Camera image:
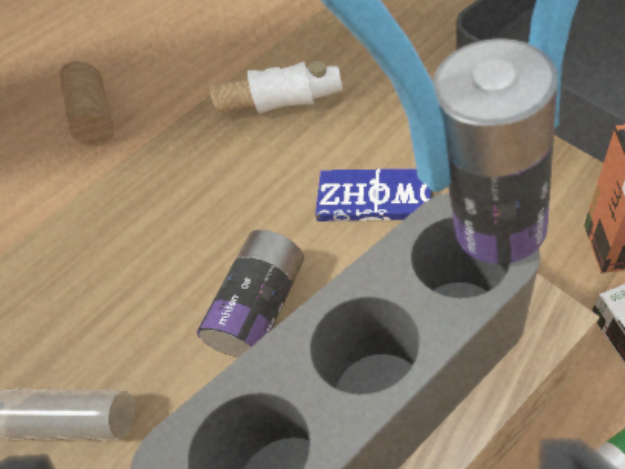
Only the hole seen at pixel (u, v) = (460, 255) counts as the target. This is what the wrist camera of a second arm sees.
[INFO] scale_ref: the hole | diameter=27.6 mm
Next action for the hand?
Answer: Swing the held battery's back end 6° right, pivoting on its tip. Move the held battery 1.06 cm left and 0.99 cm toward the camera. Then guide it straight in.
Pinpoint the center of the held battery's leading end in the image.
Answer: (501,226)
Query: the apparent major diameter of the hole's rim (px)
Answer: 100
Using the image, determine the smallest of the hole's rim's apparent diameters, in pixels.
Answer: 81
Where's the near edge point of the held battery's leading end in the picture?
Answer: (499,264)
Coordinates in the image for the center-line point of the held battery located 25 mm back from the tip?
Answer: (498,163)
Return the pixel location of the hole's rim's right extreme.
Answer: (510,259)
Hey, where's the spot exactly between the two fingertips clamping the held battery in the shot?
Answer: (490,157)
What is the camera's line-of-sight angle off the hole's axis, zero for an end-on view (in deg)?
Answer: 36
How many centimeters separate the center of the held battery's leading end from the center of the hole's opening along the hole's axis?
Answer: 0.18 cm
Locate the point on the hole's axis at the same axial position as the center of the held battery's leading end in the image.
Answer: (461,252)
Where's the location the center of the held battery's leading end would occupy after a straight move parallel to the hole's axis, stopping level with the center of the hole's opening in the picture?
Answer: (500,230)
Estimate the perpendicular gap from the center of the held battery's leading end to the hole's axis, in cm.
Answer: 1.45
